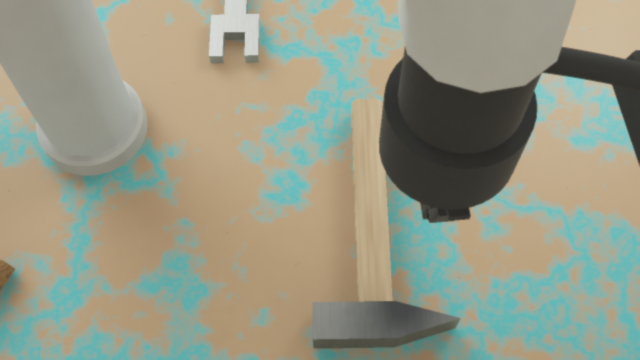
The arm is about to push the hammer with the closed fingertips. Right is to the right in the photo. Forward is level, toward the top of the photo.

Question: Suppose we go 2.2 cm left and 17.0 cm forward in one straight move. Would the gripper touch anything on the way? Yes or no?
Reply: No
